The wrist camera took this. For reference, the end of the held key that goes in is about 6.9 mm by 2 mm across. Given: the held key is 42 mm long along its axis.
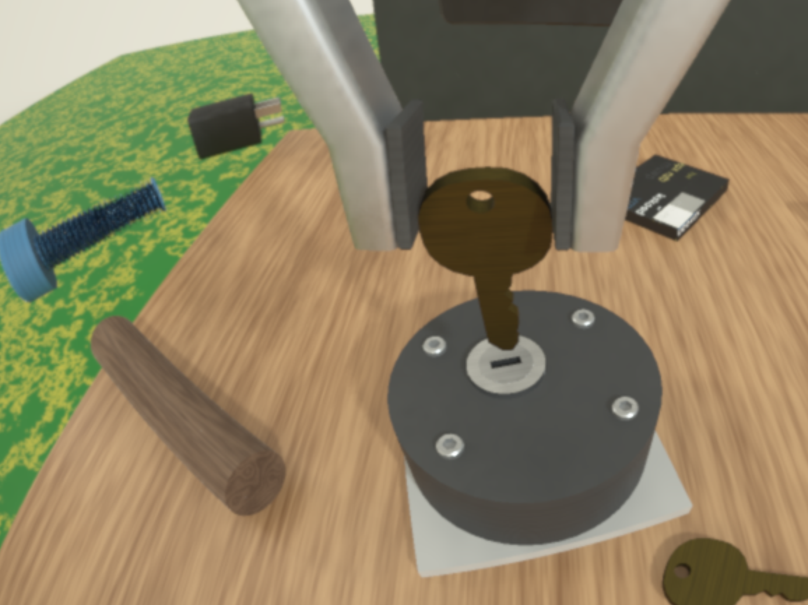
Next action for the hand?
Swing the held key's upper end 3 degrees to the right and 9 degrees further from the camera, pivoting on its tip. Twist it 13 degrees anticlockwise, as seen from its upper end. Shift the held key 1 mm to the left and 12 mm further from the camera. Then guide it straight in.
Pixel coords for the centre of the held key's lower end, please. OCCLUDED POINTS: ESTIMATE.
[507, 346]
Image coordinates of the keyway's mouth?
[505, 362]
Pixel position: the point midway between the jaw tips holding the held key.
[486, 227]
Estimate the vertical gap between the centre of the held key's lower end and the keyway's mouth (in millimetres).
19 mm
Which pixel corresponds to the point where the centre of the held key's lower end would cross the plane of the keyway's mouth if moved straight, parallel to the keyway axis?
[513, 403]
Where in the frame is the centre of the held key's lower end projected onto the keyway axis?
[500, 304]
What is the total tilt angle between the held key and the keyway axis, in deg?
9 degrees
